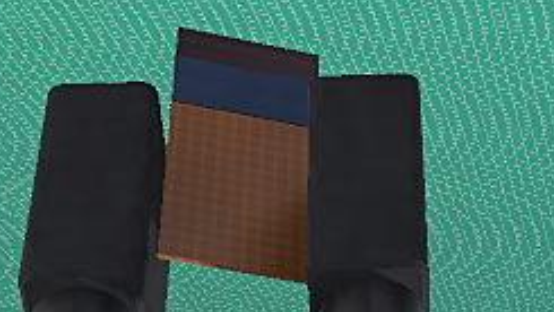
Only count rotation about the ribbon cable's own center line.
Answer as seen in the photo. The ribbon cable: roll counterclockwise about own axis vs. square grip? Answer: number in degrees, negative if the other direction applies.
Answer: -17.7
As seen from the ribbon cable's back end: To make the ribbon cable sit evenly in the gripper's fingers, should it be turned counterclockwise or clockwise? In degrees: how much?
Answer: Counterclockwise, 17.7°
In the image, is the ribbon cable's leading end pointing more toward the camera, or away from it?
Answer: Away
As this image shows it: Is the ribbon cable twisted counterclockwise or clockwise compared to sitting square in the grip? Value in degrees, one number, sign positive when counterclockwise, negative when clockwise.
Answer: -17.7
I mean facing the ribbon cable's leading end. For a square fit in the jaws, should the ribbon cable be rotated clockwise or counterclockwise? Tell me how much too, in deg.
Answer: Clockwise, 17.7°
